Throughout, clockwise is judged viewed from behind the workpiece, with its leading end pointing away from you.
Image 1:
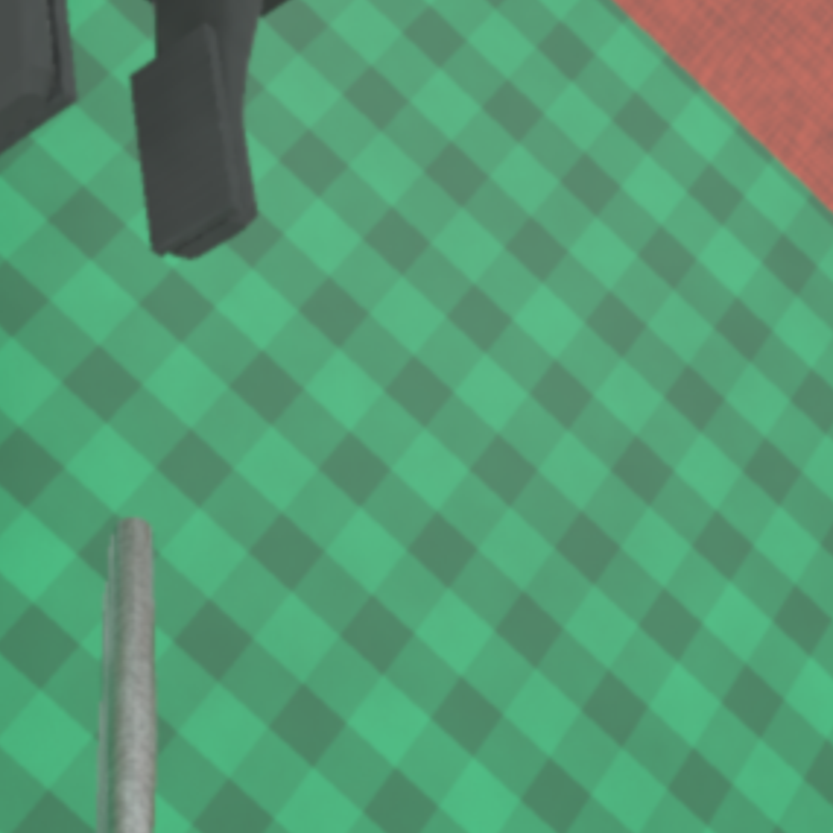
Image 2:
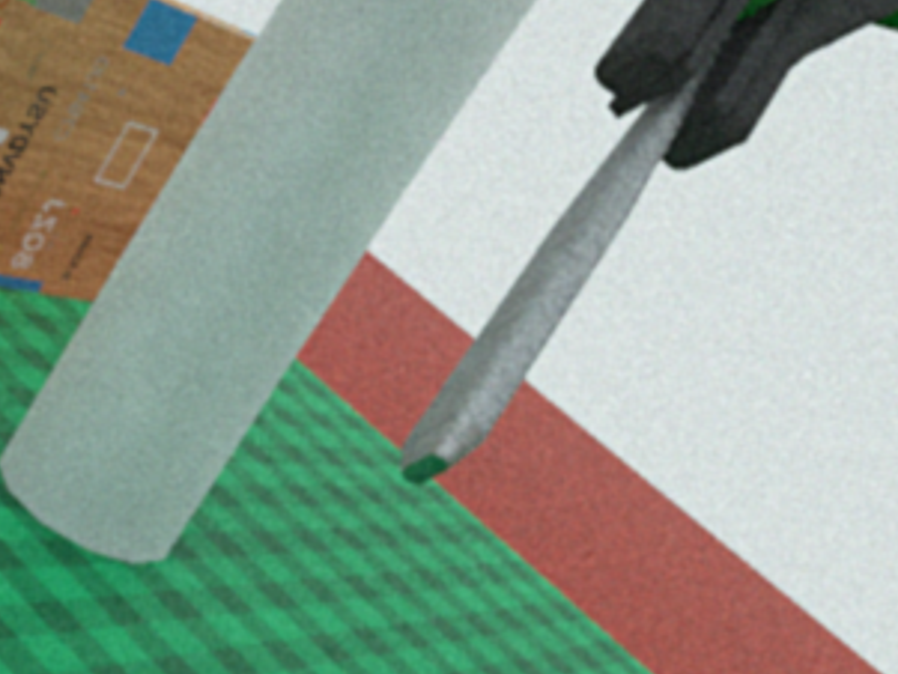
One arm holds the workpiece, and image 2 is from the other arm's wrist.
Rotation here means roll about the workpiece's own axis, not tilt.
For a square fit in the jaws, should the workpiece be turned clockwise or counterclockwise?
Counterclockwise

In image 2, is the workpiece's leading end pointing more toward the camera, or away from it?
Toward

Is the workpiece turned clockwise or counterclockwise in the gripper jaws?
Clockwise
